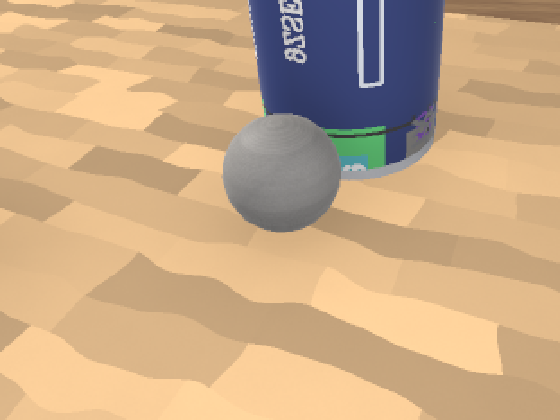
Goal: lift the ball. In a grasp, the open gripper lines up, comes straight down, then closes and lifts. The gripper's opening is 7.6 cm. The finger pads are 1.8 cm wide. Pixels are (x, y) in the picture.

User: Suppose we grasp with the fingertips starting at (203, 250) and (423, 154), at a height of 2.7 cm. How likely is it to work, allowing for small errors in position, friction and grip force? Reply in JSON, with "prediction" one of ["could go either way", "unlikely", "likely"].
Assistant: {"prediction": "unlikely"}
